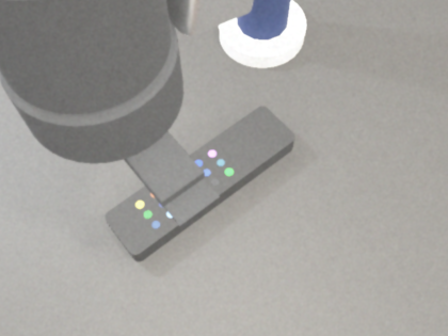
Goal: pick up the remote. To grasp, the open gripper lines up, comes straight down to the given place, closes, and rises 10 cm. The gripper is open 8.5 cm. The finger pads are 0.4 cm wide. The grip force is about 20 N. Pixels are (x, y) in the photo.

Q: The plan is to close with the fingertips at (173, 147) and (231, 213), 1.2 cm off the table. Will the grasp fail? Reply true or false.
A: false
